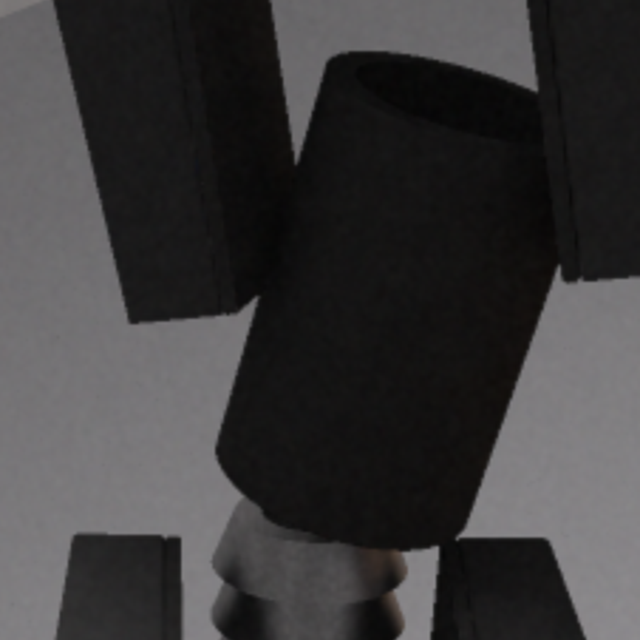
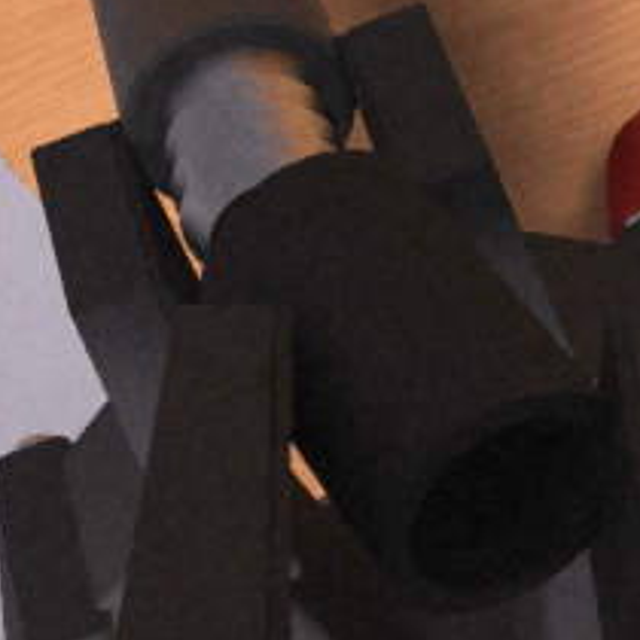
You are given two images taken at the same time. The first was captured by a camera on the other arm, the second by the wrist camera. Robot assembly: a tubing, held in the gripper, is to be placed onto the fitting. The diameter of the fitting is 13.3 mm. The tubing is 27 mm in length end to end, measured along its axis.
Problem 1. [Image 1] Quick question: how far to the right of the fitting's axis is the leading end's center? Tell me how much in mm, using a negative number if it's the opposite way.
+2

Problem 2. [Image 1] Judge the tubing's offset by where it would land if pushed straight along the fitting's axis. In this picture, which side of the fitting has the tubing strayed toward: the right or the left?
It has strayed toward the right.

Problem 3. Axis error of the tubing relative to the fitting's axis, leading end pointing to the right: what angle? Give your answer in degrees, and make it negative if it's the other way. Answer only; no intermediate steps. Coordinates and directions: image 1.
-14

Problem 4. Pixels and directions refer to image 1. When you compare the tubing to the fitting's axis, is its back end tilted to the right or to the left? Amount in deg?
14 degrees right

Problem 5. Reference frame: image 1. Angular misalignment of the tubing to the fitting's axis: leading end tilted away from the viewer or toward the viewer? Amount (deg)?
5 degrees away

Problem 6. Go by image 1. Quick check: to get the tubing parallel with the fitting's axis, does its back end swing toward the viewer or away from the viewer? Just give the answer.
Away
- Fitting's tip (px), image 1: (311, 513)
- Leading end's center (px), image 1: (340, 483)
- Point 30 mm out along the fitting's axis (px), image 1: (328, 67)
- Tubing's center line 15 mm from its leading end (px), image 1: (405, 280)
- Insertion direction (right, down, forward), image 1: [0.00, 0.95, 0.31]
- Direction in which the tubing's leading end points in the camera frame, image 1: [-0.22, 0.88, 0.41]
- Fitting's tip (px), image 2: (280, 240)
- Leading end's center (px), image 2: (313, 252)
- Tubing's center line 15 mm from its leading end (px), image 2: (414, 383)
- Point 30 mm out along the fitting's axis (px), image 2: (376, 533)
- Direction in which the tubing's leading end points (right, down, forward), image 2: [-0.40, -0.54, 0.74]
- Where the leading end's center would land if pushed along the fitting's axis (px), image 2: (306, 233)
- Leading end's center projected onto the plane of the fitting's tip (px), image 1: (339, 515)
